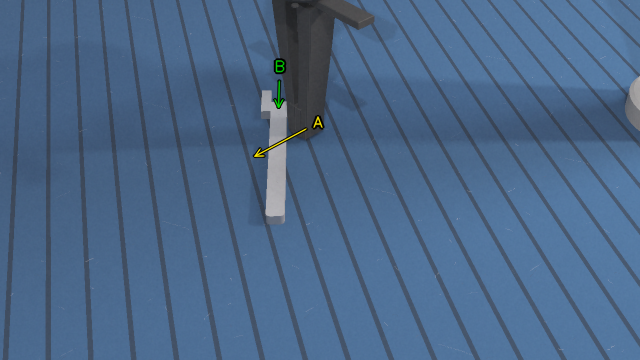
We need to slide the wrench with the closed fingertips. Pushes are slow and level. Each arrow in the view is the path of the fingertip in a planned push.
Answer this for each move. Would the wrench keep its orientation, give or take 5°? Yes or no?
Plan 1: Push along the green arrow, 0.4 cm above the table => Yes
